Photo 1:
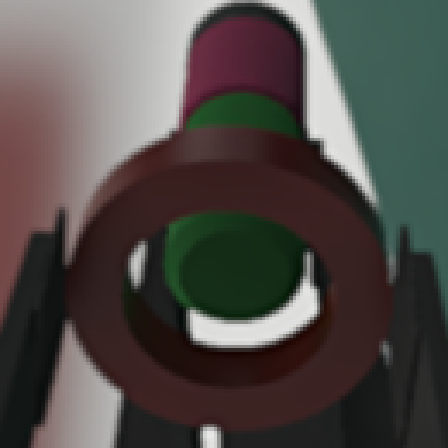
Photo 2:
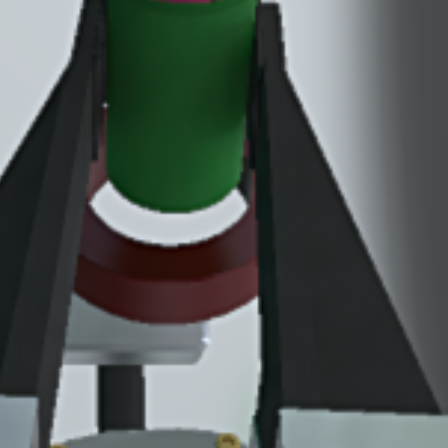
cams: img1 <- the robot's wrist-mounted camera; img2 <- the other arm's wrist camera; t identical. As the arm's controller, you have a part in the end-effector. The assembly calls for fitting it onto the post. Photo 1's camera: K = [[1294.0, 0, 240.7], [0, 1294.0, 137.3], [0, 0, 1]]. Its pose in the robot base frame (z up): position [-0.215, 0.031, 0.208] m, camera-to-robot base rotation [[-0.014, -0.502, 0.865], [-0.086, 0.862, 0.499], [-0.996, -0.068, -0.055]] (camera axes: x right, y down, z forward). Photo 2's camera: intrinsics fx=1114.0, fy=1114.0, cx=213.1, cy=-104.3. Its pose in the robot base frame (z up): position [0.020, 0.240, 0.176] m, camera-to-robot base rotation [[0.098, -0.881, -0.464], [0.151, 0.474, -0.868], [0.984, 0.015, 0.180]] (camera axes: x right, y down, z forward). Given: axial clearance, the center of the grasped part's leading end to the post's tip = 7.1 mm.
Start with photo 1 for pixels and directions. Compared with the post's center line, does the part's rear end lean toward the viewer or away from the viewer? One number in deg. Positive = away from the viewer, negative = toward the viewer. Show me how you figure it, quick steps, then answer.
If it were straight, the part would be seen about 36° from end-on
It's seen about 33° from end-on
Its rear end leans 36 - 33 = 3° toward the viewer, so its leading end points away from the viewer
So: -3

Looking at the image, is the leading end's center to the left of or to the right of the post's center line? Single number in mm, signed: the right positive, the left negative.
-0.5

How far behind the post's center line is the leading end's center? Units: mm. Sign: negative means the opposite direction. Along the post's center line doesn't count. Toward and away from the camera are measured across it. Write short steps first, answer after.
Leading end at (232, 262), post at (235, 276)
Gap along the axis ≈ 7.1 mm
Pushed straight on, it lands at (234, 228)
Its miss has a component of 48.1 px toward the viewer
Scale that way ≈ 6.61 px/mm
Offset = 48.1 / 6.61 = 7.3 mm
So: -7.3
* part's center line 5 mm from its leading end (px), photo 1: (229, 286)
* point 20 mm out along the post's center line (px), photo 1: (229, 382)
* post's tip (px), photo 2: (172, 176)
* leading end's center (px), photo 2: (169, 178)
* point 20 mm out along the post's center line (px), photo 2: (167, 282)
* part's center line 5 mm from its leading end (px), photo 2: (169, 204)
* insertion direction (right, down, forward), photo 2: [0.06, -0.88, -0.47]
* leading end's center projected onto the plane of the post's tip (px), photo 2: (171, 140)
